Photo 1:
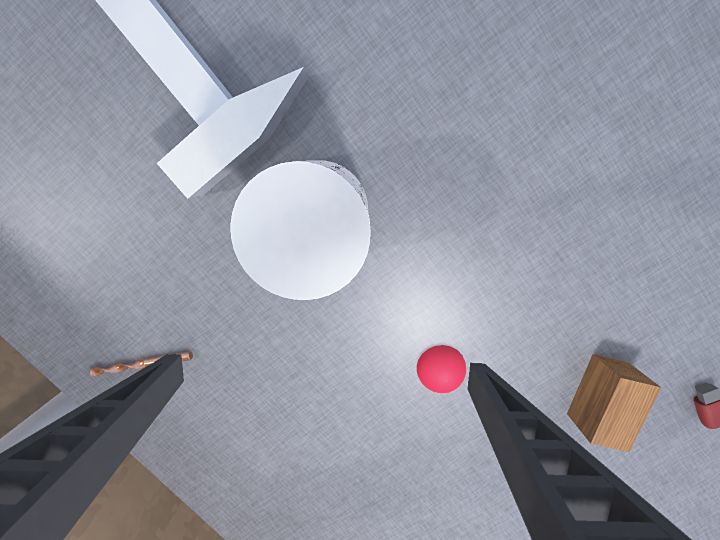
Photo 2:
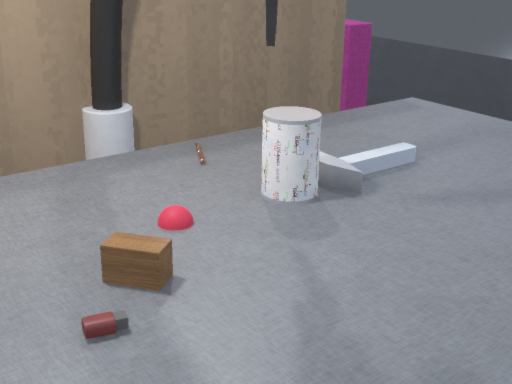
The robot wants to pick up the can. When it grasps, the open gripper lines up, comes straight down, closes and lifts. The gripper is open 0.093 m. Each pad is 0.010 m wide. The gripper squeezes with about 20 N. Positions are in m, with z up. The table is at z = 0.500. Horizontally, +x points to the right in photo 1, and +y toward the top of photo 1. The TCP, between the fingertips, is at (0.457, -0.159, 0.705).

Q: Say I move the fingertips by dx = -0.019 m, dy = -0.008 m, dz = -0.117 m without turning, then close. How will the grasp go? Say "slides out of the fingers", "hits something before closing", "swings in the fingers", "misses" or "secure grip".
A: slides out of the fingers

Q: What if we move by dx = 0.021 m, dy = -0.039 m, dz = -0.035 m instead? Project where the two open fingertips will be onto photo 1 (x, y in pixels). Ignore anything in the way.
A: (274, 409) and (490, 416)
